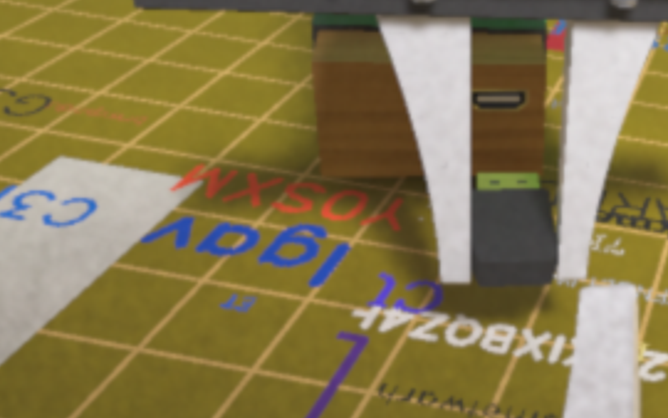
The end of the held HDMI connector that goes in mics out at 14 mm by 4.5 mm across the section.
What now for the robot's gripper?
It's lined up and straight, so slide it straight in.

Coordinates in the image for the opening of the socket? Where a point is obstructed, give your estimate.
(498, 100)

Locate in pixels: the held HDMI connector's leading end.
(507, 181)

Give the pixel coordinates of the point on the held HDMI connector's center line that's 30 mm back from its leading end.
(513, 253)

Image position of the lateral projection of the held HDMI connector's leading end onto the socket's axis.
(507, 181)

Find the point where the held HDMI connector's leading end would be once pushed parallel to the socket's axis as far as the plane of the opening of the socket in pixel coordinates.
(498, 100)

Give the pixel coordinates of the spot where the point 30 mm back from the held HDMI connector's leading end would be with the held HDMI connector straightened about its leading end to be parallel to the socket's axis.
(514, 253)

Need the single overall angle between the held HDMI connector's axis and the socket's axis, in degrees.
0°
